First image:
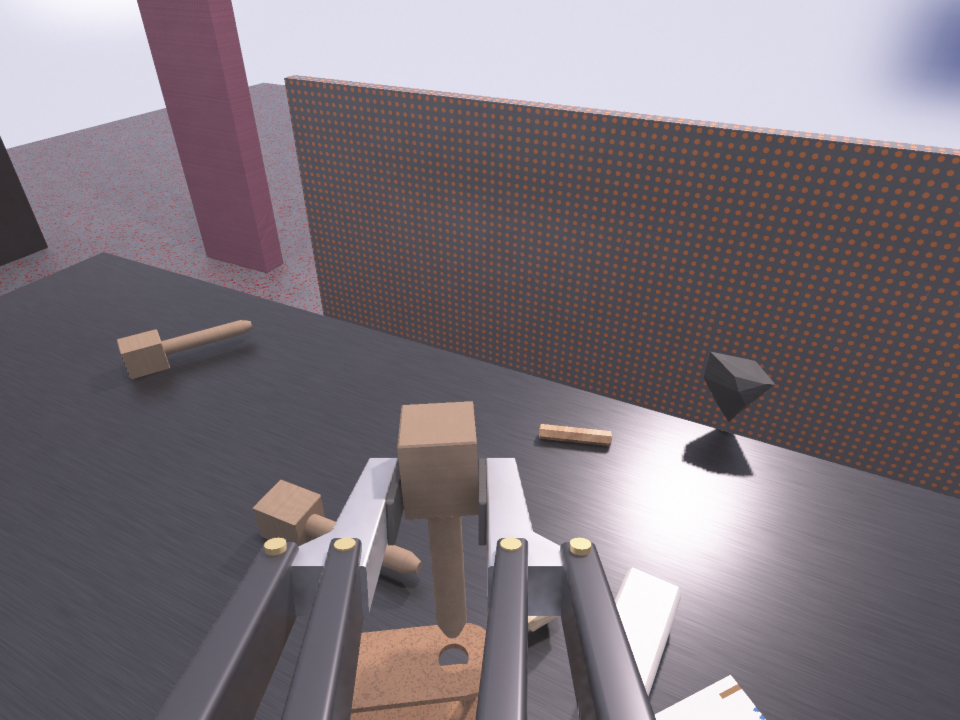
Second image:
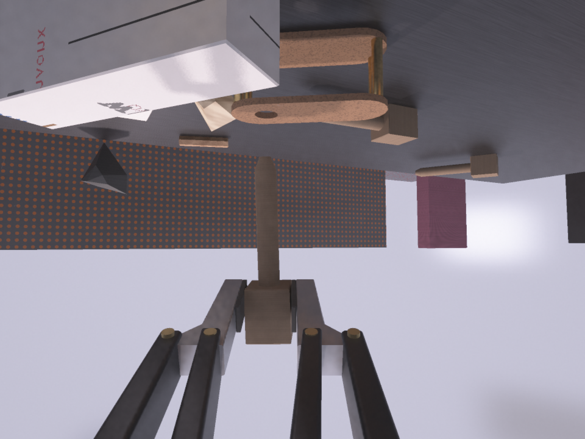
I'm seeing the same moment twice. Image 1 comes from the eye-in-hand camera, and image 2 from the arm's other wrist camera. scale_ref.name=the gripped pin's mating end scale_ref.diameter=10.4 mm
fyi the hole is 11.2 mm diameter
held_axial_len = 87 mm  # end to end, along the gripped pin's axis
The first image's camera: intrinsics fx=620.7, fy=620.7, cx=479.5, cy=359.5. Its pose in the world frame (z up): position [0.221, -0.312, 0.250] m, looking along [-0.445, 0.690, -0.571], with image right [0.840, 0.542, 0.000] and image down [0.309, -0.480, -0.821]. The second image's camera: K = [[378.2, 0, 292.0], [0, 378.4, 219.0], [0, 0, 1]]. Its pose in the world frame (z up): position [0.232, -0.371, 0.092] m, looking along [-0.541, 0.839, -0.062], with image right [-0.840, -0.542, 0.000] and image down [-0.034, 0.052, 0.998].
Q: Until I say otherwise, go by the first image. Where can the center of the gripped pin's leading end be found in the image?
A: (452,631)
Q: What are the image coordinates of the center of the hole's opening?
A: (453,657)
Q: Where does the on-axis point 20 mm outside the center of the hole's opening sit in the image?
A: (452,626)
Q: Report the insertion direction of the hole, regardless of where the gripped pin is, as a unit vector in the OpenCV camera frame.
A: [0.00, 0.82, 0.57]
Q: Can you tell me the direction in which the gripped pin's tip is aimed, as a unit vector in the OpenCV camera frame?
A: [0.03, 0.88, 0.47]
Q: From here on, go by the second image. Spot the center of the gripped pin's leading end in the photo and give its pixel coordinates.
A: (265,157)
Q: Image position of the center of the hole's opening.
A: (266,114)
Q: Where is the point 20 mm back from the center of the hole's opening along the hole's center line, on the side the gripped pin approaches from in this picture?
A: (266,155)
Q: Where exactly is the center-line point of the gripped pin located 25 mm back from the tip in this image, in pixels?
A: (266,209)
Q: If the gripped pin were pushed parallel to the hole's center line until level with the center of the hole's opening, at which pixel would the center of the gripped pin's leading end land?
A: (265,112)
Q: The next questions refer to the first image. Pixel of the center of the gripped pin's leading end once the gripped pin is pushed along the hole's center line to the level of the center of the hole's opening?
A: (454,665)
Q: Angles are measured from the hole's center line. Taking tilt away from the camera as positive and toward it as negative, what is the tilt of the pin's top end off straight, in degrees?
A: +6.6°
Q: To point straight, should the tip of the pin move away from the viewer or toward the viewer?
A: away
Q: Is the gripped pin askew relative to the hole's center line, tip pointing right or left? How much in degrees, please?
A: 1.1° right
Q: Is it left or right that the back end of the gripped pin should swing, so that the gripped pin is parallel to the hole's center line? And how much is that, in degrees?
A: 1.1° right
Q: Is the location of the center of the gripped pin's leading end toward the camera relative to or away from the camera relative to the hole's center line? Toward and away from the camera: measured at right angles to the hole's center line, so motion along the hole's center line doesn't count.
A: toward
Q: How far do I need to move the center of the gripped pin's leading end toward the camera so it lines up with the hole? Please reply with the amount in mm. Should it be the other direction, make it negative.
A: -3
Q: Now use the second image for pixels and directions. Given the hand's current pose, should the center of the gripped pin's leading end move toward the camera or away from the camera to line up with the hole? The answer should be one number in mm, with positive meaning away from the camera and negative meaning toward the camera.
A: 3
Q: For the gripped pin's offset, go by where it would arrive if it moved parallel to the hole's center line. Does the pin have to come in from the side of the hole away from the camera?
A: No
